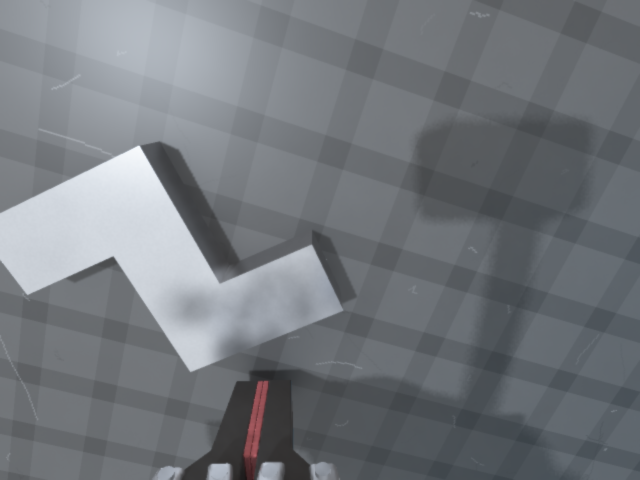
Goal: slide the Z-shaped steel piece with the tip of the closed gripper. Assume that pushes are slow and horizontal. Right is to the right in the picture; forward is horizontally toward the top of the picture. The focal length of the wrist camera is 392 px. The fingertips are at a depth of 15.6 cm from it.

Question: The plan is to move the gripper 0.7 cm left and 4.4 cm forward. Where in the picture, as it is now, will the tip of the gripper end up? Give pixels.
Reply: (239, 302)

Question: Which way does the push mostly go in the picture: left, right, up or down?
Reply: up

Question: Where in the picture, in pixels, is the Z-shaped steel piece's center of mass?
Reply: (175, 260)

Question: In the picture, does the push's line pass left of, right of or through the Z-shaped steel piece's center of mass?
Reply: Right of it

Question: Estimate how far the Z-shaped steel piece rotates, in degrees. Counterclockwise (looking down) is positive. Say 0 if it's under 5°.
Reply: 9
